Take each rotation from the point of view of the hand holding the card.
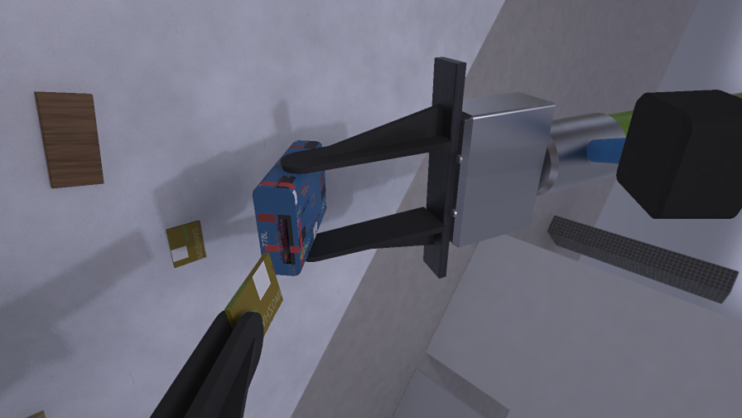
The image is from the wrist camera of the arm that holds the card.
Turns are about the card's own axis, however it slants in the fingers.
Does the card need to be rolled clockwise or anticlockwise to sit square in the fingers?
clockwise
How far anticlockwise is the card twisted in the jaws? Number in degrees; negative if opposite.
8
